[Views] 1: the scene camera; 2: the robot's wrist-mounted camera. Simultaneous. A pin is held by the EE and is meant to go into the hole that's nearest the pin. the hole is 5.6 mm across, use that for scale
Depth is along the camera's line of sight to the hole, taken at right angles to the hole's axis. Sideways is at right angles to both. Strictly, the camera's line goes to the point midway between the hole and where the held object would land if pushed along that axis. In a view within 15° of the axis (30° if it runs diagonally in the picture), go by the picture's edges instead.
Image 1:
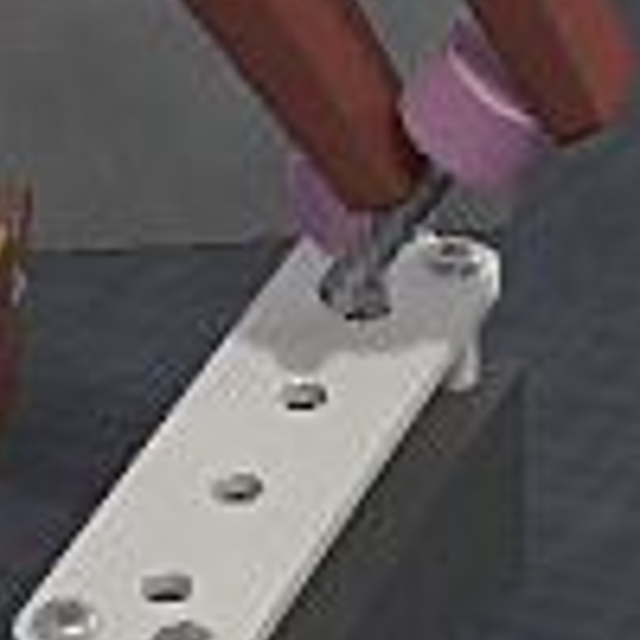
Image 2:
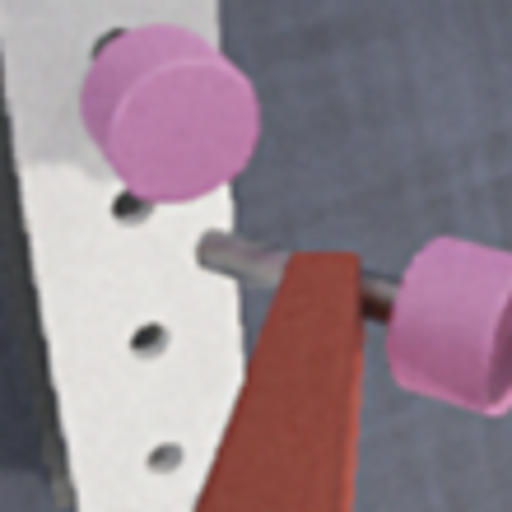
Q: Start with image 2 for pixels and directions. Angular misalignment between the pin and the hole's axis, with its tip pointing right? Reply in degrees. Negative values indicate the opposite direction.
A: -30
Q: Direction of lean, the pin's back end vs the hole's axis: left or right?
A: right
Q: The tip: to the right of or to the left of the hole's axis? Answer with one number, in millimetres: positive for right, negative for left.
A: 4
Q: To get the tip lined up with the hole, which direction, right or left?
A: left
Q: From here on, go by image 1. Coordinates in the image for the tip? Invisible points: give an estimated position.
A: (332, 301)
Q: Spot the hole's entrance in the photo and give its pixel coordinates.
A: (302, 395)
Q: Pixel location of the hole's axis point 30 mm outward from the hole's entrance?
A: (294, 156)
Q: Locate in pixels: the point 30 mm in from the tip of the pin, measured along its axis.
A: (476, 115)
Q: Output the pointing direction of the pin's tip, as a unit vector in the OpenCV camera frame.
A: [-0.51, 0.60, 0.62]
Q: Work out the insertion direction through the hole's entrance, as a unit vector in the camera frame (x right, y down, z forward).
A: [0.01, 0.81, 0.59]
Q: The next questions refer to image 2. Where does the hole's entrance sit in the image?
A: (133, 206)
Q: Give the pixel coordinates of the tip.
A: (202, 247)
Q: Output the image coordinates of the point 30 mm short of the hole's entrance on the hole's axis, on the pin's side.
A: (231, 345)
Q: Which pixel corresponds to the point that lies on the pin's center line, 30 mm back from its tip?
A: (450, 319)
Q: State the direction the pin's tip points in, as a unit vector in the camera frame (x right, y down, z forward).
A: [-0.86, -0.26, 0.43]
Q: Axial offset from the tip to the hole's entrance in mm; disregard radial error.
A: 13 mm
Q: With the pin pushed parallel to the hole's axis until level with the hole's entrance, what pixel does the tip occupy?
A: (163, 195)
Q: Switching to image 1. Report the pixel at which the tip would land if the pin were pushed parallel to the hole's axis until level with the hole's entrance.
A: (335, 399)
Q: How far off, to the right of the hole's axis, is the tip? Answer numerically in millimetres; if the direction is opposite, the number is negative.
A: 4
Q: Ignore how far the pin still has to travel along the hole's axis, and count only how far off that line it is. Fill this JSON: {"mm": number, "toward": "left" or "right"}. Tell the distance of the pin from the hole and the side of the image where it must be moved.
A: {"mm": 4, "toward": "left"}
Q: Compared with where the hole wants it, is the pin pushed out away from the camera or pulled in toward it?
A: Pulled in
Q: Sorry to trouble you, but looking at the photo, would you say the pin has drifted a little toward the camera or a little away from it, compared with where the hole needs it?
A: toward
